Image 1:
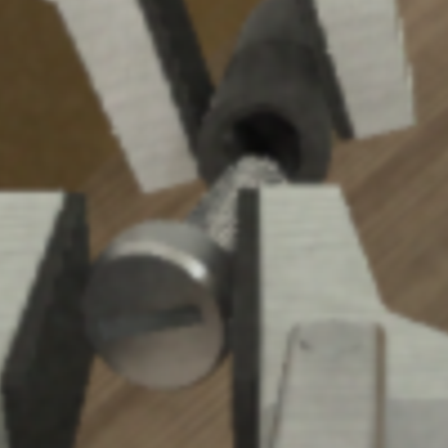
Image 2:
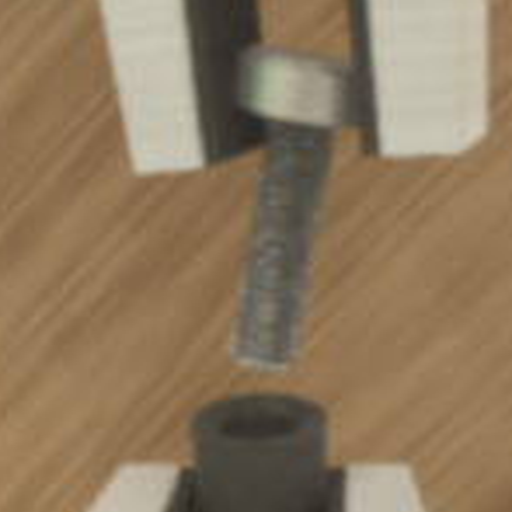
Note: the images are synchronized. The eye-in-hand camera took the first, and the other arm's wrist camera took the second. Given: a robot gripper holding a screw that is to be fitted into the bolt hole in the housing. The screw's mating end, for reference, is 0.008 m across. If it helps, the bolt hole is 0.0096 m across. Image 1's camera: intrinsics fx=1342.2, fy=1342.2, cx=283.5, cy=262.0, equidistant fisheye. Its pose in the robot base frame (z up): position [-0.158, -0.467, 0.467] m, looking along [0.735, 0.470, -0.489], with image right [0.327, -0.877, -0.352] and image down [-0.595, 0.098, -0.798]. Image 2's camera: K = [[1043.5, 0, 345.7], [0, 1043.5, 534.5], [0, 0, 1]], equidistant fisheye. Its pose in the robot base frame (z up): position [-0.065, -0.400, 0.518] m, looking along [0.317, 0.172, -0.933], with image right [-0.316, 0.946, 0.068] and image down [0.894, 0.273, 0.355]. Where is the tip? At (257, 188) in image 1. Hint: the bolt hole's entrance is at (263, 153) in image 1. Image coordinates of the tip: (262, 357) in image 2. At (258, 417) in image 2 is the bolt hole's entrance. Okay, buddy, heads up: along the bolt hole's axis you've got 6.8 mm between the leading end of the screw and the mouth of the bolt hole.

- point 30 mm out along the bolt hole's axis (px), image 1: (235, 256)
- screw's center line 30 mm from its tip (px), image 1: (167, 300)
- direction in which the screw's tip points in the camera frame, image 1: [0.26, -0.40, 0.88]
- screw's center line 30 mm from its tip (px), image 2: (306, 99)
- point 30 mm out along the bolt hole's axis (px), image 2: (250, 158)
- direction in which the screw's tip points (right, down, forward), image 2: [-0.18, 0.83, 0.52]
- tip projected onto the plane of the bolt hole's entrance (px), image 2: (264, 411)
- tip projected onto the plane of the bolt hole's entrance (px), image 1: (263, 168)

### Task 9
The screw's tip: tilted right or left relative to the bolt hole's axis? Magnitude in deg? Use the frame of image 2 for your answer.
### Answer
left, 10 degrees

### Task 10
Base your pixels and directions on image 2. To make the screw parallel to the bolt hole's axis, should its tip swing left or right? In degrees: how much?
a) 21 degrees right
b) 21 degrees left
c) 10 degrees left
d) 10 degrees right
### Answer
d

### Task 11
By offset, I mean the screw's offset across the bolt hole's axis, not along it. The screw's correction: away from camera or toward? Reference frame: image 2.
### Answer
Toward the camera.

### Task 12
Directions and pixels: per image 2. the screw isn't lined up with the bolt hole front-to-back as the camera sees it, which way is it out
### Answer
back, away from the camera

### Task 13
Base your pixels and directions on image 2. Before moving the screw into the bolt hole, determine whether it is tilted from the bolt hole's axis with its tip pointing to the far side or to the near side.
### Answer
far side

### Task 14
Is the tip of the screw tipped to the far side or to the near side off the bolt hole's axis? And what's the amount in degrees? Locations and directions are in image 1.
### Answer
near side, 3 degrees

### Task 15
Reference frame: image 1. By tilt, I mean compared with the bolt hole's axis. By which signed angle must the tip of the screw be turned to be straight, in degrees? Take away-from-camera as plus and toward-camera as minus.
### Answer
+3°
